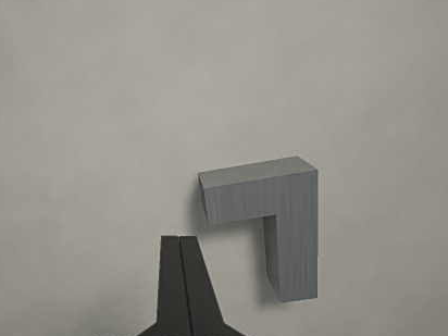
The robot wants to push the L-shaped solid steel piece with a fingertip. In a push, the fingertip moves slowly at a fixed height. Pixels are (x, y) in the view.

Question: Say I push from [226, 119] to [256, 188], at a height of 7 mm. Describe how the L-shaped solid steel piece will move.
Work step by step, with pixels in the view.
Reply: In the view, it goes mostly down.
The center of mass is at [272, 219]. Projected to the push's height, it's at [268, 213].
The push's line passes through the center of mass.
Pushing down, through the center of mass, slides it with almost no turn.
Answer: It slides along with almost no turn.
